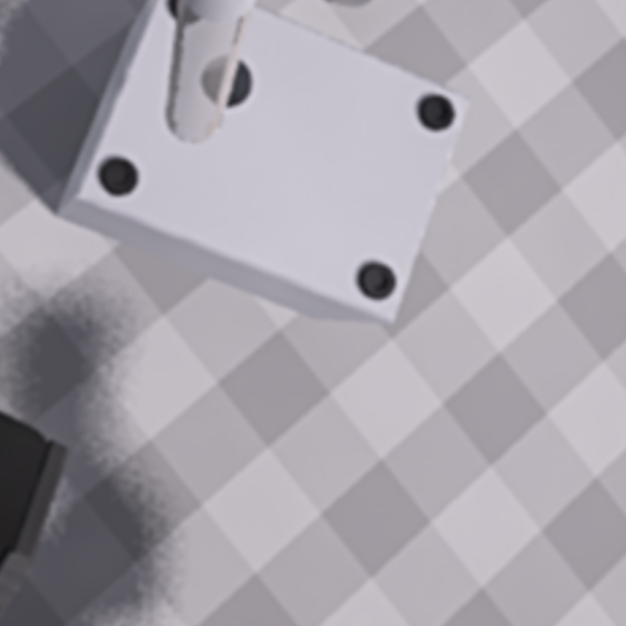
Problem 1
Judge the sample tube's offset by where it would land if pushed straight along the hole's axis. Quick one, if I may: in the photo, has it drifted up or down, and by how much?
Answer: Down, 10.4 mm
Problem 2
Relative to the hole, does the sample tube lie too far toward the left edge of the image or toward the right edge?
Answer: It lies too far toward the left edge.
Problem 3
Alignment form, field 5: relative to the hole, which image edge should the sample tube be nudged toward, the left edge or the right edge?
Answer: Right edge
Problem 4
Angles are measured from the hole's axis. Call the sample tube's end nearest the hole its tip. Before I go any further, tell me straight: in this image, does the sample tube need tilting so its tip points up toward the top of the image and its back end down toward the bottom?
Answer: Yes
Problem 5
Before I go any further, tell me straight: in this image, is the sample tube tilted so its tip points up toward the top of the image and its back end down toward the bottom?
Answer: No
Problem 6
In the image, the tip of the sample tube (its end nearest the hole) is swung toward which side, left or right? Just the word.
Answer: right
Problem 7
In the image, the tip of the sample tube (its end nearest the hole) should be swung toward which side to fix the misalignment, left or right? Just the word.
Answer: left
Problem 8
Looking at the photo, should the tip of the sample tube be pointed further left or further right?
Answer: It should be pointed further left.
